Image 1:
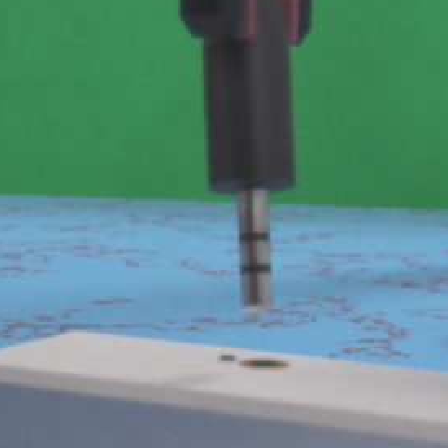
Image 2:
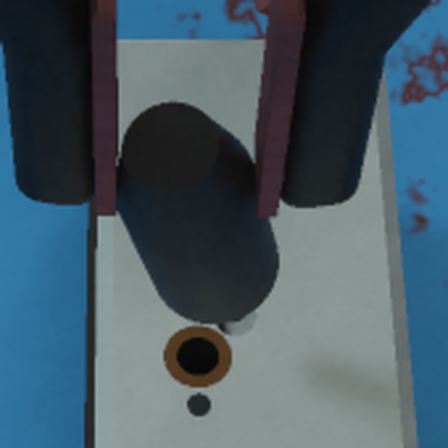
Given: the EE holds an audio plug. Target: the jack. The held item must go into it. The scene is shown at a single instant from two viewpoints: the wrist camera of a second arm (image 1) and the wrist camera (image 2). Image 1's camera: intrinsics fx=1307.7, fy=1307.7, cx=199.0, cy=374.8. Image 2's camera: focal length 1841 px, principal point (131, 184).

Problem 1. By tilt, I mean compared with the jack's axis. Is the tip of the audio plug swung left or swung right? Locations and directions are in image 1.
It's swung right.
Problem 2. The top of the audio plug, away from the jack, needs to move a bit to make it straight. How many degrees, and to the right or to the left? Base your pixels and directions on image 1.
4° to the right
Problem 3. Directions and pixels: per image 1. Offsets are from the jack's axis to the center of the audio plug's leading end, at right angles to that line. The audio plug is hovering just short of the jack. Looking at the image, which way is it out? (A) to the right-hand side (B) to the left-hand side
B
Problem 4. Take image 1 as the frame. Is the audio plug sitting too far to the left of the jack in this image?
Yes
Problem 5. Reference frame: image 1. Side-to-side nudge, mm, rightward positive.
0.9 mm
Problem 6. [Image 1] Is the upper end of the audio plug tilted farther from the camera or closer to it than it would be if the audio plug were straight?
farther
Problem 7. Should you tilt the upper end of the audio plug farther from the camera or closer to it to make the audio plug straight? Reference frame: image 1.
closer
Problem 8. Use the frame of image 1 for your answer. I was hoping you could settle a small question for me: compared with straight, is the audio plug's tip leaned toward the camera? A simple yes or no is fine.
Yes
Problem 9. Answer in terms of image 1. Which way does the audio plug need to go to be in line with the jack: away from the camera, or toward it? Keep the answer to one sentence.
It needs to go away from the camera.
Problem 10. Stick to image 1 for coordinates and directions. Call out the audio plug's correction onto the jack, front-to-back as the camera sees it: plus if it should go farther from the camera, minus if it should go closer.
+2.9 mm
